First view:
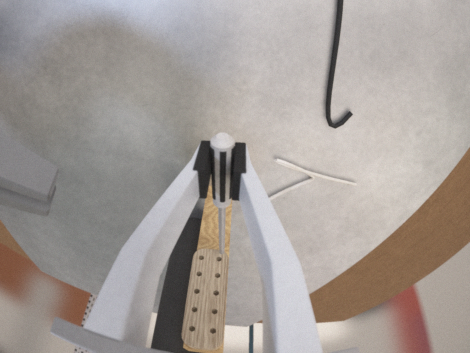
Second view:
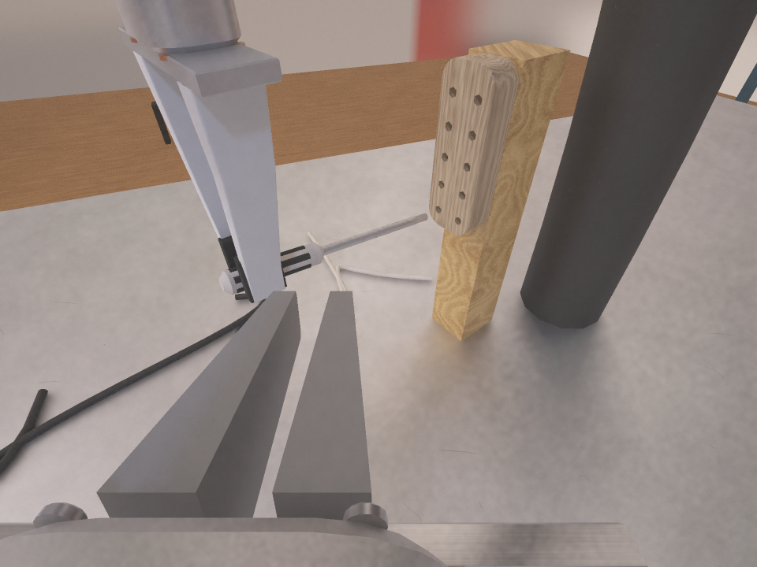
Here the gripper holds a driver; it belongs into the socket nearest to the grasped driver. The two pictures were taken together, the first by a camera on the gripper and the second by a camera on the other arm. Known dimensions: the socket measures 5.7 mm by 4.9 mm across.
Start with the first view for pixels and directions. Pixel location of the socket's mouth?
(219, 259)
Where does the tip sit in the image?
(221, 252)
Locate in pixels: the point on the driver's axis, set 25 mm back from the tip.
(221, 240)
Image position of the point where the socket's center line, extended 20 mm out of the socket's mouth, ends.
(218, 249)
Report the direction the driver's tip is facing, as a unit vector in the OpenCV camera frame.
[-0.03, 0.69, 0.72]
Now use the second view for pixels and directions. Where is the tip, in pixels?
(425, 216)
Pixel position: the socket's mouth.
(438, 209)
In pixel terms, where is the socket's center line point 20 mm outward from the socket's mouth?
(416, 219)
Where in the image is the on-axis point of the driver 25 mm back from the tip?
(397, 226)
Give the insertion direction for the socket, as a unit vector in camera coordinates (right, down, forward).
[0.79, -0.41, 0.46]
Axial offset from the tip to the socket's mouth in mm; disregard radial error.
9 mm
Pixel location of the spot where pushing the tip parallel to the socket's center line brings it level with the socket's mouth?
(435, 212)
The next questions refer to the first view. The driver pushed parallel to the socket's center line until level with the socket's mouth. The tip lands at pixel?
(221, 256)
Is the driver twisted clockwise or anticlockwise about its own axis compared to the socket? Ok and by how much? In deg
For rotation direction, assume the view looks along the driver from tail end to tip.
Unclear from this view: probably between 31° clockwise and 6° anticlockwise. I'd look again from closer, or from another side.
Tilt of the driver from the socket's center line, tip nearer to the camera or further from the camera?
Further
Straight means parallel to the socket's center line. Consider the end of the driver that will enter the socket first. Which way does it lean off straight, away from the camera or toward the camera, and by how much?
Away from the camera, 6°
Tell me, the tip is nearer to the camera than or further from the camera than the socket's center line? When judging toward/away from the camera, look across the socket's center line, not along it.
Further
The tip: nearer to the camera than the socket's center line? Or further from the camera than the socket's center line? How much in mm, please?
Further, 3 mm
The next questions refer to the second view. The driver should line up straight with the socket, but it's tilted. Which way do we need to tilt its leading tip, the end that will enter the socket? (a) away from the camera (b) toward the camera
b
